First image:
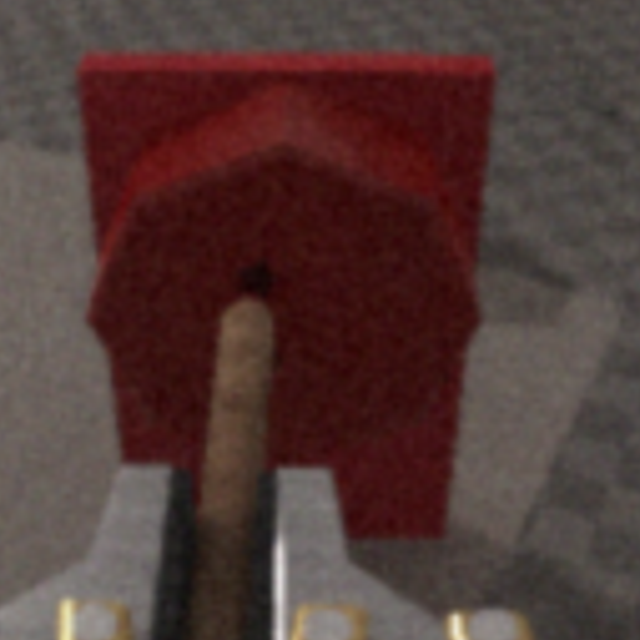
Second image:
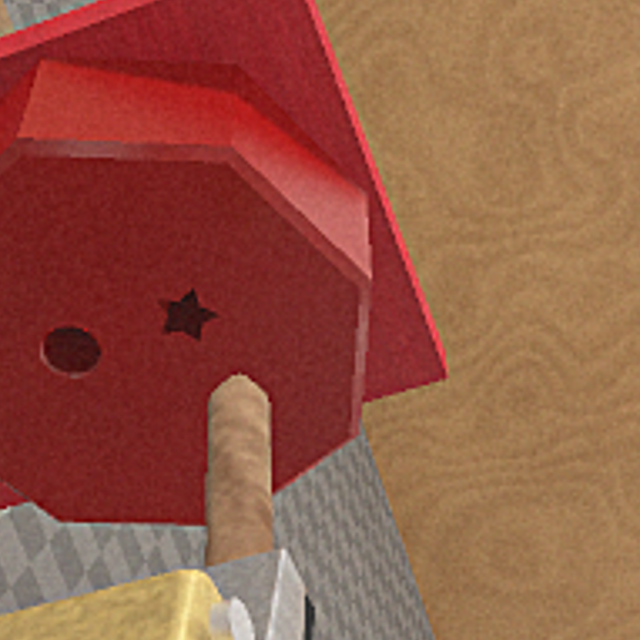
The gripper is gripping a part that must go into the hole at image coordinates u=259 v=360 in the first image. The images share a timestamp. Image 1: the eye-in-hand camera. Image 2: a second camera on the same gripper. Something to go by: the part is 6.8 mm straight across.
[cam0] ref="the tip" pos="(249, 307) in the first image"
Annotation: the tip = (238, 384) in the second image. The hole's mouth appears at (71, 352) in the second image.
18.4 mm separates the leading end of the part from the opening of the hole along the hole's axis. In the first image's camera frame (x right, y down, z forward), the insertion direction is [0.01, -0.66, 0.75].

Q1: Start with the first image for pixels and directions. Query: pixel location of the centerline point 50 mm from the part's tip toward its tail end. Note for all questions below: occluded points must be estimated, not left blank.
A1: (224, 570)

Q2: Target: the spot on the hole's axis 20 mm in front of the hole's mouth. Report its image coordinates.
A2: (254, 443)

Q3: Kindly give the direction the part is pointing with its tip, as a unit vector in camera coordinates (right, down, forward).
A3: [0.02, -0.63, 0.77]

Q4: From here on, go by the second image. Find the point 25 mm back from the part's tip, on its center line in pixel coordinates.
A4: (239, 527)

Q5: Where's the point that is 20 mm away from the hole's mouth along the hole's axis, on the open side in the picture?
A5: (51, 451)

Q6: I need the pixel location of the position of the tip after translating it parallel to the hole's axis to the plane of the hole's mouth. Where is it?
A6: (243, 295)

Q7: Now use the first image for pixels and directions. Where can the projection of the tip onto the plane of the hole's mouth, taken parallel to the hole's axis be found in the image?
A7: (254, 236)

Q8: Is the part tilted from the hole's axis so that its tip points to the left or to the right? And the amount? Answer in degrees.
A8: right, 1 degree

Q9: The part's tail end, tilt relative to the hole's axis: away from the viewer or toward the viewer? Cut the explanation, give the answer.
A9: toward

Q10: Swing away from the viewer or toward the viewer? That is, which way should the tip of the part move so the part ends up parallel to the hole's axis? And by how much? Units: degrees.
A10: toward, 2 degrees

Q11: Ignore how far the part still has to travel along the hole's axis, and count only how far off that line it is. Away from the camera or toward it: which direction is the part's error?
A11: Toward the camera.

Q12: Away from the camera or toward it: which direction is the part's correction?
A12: Away from the camera.

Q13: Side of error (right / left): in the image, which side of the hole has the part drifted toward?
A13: Left

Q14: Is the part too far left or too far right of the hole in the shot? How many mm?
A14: Left, 2.0 mm

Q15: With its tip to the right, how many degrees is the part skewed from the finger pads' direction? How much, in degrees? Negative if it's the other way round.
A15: 0

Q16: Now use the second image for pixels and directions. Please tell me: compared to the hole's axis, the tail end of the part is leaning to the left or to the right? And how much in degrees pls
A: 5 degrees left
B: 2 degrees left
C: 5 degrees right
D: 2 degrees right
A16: D

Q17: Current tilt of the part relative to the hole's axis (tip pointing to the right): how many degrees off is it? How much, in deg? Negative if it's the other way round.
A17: -2
